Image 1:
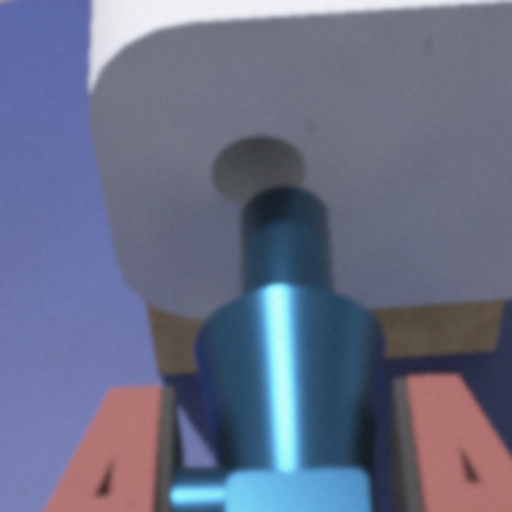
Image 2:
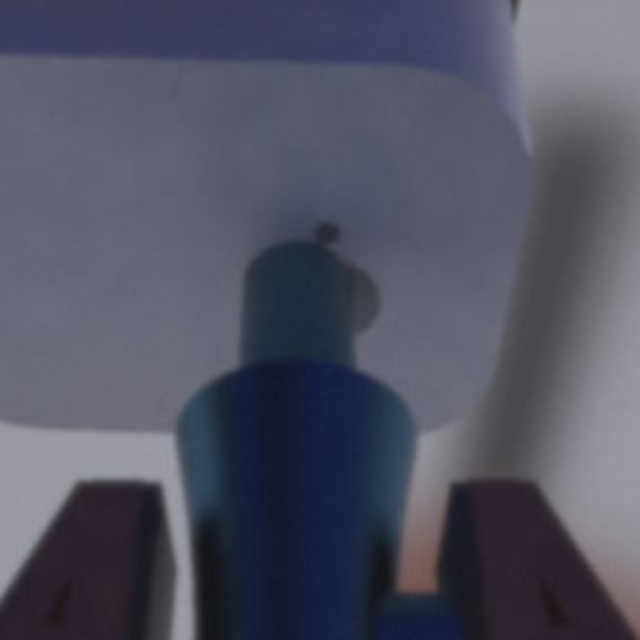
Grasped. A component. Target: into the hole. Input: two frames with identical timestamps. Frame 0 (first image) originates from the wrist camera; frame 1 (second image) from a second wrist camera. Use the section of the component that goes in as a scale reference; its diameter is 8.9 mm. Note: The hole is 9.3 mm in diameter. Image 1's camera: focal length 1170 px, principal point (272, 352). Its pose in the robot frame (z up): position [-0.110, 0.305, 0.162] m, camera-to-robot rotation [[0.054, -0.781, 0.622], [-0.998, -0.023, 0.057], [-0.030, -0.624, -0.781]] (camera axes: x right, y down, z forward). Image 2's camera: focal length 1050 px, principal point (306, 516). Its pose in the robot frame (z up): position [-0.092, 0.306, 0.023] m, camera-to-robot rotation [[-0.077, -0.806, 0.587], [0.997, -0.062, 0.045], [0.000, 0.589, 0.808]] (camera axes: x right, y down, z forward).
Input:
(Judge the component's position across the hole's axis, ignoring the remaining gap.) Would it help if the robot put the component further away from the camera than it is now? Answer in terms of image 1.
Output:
No
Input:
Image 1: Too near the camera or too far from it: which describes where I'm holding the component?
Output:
Too far from it.
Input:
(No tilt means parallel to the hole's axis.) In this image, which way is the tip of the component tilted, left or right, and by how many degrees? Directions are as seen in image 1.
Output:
Right, 3 degrees
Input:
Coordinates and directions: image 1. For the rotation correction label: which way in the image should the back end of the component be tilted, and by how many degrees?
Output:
Right, 3°
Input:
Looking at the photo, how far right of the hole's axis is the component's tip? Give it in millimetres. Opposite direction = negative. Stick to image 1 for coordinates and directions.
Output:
2.1
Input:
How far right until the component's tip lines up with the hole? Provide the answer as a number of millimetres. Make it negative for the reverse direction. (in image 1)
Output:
-2.1
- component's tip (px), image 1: (284, 216)
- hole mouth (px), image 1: (258, 172)
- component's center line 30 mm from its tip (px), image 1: (295, 472)
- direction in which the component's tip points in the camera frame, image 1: [-0.02, -0.78, 0.63]
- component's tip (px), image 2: (297, 282)
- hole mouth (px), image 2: (326, 302)
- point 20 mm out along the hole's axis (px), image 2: (316, 490)
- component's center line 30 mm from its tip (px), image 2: (295, 602)
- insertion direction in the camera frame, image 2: [0.05, -0.81, 0.59]
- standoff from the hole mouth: 2.2 mm
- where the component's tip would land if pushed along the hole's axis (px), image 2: (299, 264)
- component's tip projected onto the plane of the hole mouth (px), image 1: (282, 201)
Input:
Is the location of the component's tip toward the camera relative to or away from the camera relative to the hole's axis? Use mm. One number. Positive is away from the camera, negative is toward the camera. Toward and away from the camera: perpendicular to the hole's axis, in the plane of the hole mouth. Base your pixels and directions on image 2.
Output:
-4.0
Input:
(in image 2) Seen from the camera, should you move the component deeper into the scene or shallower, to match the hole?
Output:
Deeper
